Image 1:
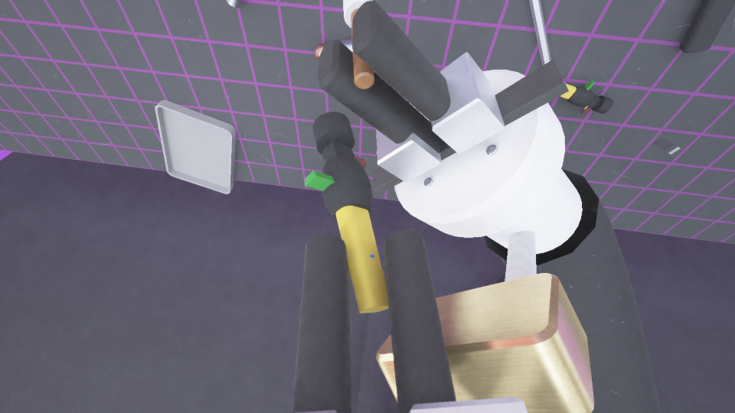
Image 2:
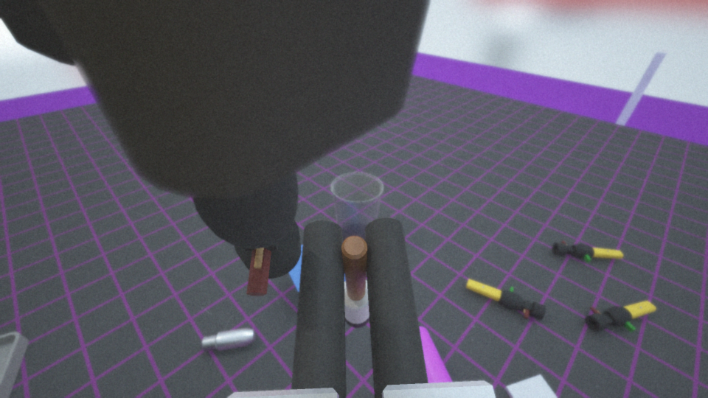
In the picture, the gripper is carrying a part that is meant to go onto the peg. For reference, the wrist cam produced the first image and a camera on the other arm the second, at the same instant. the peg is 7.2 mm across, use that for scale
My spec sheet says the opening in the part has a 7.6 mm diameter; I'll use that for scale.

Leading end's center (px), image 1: (331, 125)
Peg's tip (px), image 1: (364, 82)
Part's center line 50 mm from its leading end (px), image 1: (358, 238)
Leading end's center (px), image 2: (272, 250)
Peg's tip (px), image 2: (354, 246)
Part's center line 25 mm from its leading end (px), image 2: (255, 206)
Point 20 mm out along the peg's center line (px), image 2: (352, 205)
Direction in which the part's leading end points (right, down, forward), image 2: [-0.12, 0.46, 0.88]
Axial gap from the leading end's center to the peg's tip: 3.8 mm
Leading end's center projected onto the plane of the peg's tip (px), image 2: (276, 256)
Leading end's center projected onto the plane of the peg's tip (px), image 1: (331, 118)
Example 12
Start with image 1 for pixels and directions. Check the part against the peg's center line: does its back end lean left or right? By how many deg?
Right, 10°
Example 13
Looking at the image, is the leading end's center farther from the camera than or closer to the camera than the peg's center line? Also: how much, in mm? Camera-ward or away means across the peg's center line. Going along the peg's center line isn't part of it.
Farther, 17.1 mm
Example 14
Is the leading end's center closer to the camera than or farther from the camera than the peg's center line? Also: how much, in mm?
Farther, 17.1 mm
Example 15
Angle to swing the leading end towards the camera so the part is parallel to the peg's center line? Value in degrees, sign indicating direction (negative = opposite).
1
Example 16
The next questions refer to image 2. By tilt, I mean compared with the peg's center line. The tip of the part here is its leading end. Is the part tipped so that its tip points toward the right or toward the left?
Its tip points toward the left.
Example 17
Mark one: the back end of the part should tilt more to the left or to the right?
left
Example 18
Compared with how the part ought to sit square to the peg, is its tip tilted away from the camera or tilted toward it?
Away from the camera
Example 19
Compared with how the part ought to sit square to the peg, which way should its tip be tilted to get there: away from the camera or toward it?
Toward it
